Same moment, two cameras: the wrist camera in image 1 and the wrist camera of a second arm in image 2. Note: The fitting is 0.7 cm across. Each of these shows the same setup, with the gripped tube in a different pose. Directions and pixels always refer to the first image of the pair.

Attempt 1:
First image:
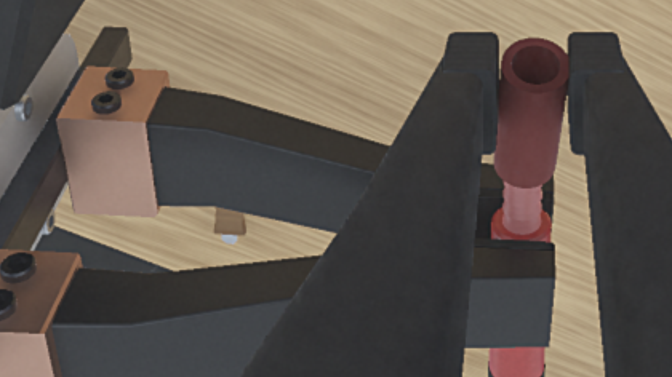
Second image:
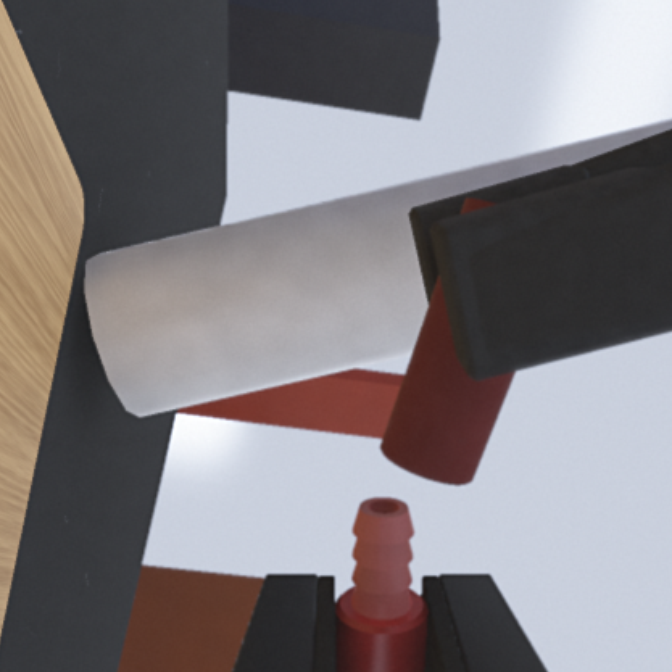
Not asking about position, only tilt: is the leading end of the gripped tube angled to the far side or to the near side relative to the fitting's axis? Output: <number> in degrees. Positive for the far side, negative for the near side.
17
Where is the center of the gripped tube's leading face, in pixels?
[524, 162]
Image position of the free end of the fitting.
[523, 168]
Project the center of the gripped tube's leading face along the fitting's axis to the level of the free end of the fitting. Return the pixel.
[523, 184]
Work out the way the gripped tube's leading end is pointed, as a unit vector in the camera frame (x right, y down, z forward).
[-0.05, 0.68, 0.73]
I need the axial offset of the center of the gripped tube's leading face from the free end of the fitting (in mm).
5.0 mm

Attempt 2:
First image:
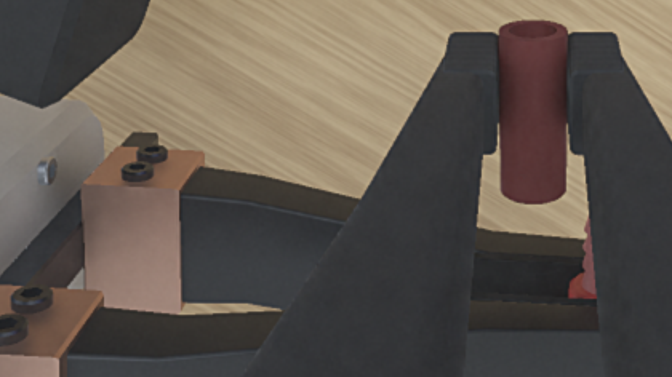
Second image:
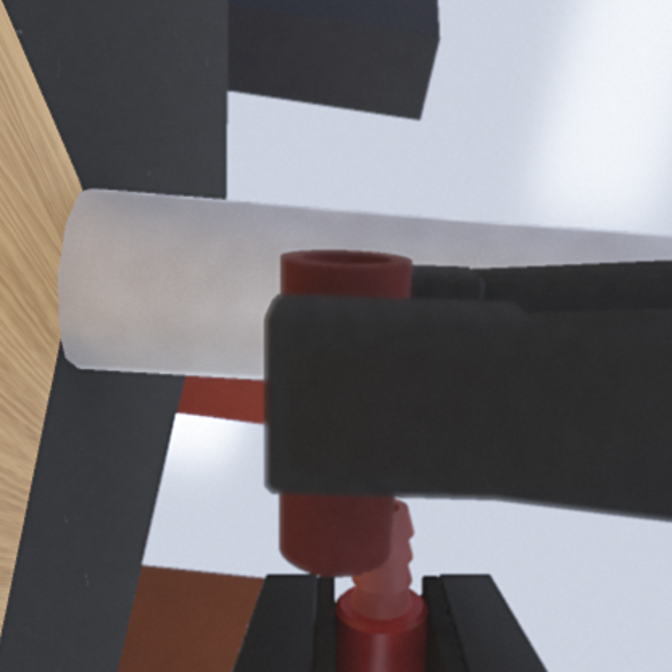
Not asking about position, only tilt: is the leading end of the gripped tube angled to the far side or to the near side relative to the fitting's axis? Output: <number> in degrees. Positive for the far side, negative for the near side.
2
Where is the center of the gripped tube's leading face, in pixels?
[533, 190]
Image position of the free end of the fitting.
[607, 213]
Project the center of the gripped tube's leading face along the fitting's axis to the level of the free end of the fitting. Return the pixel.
[533, 195]
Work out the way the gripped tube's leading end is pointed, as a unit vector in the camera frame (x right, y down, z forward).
[0.01, 0.97, 0.26]
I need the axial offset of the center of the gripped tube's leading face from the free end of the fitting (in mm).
1.0 mm

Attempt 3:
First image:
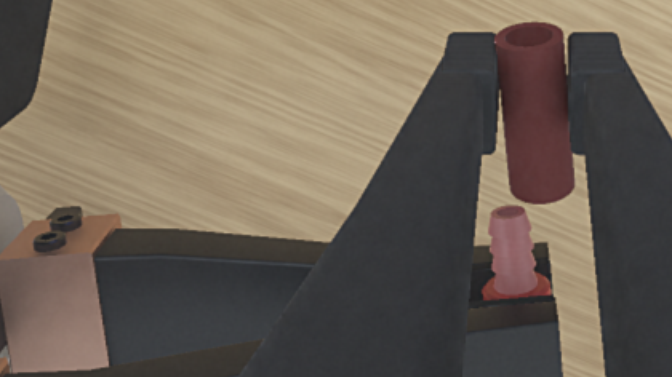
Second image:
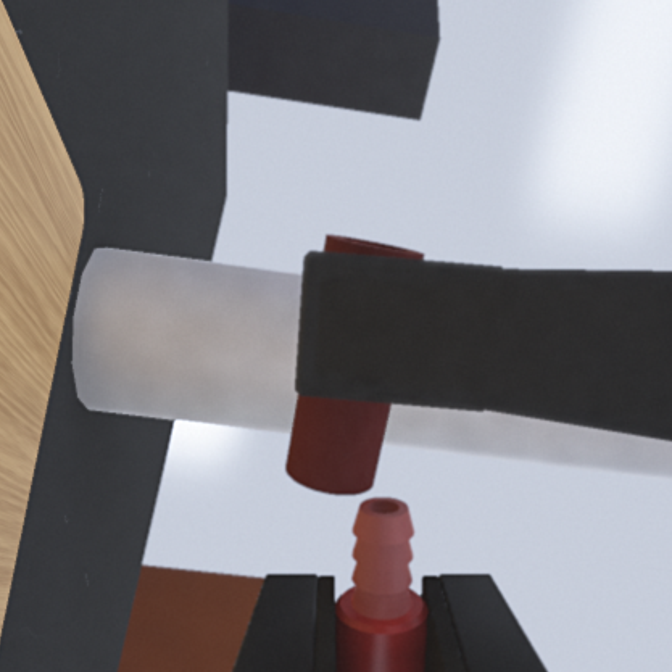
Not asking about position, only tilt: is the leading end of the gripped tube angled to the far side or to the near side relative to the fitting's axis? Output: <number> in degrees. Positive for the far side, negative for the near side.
11
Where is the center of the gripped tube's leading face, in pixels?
[542, 187]
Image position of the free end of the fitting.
[507, 212]
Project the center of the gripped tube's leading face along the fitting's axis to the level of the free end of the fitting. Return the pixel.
[543, 193]
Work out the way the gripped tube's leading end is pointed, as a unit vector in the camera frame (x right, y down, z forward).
[0.09, 0.93, 0.36]
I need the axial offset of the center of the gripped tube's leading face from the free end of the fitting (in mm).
1.1 mm

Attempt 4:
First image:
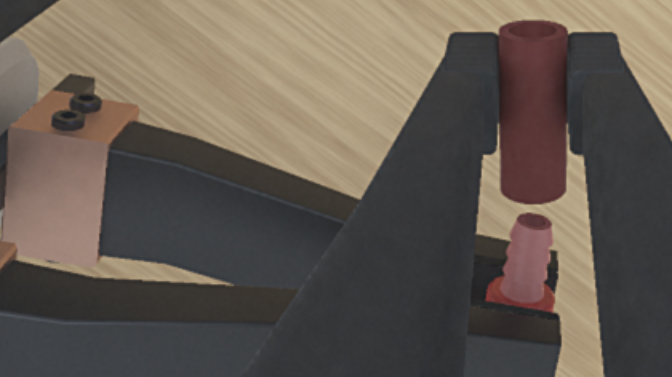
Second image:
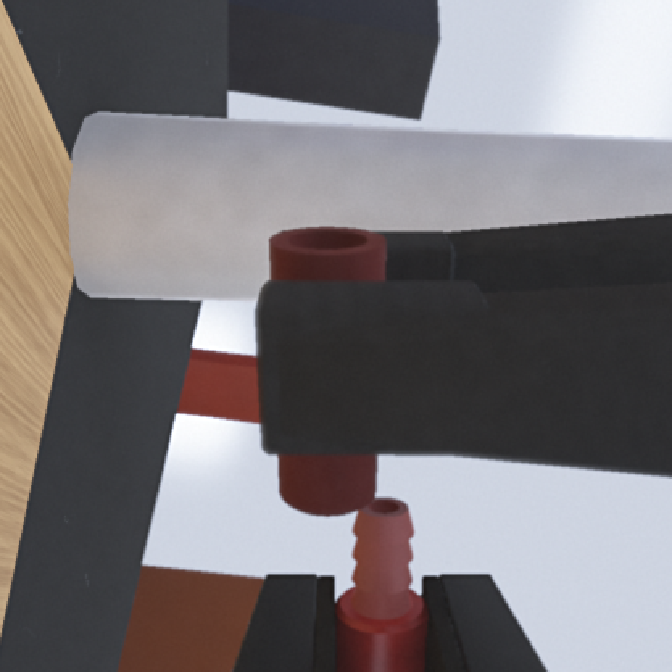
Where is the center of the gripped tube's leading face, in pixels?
[533, 190]
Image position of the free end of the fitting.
[534, 221]
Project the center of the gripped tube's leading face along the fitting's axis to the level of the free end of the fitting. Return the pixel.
[531, 202]
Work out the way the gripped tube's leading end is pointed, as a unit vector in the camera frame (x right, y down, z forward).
[0.01, 0.97, 0.26]
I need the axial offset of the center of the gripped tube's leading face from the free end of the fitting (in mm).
2.2 mm
